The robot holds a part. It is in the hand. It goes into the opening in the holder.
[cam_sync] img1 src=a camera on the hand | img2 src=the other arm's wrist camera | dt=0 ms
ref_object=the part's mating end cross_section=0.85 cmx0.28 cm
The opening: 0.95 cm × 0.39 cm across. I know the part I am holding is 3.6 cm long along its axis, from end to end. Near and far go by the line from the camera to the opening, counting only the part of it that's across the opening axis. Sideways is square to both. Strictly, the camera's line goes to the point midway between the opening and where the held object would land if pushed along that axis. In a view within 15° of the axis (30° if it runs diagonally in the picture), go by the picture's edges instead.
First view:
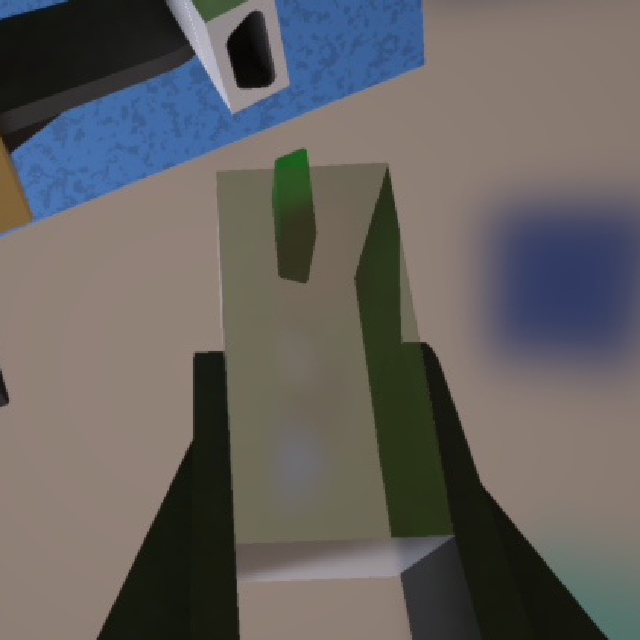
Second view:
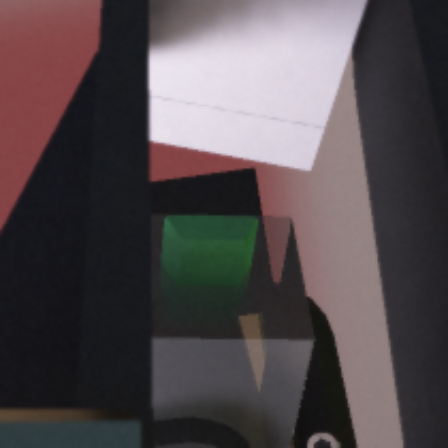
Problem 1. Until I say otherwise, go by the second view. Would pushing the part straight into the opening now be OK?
No. Swing the part's back end 20° further from the camera, pivoting on its tip. Turn it 12° anticlockwise, as seen from its back end. Move the part 3.2 mm further from the camera. Then guide it straight in.

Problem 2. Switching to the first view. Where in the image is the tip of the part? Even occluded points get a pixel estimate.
(287, 178)

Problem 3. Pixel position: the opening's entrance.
(250, 56)

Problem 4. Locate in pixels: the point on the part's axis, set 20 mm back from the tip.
(307, 369)

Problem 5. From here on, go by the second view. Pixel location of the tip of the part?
(212, 227)

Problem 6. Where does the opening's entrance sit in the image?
(232, 112)

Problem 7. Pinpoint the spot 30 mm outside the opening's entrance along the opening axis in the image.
(210, 248)

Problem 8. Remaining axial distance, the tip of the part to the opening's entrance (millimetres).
15.9 mm

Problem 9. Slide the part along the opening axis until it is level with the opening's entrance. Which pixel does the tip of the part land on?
(225, 150)

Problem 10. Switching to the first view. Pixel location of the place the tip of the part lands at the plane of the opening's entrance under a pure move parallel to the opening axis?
(223, 71)
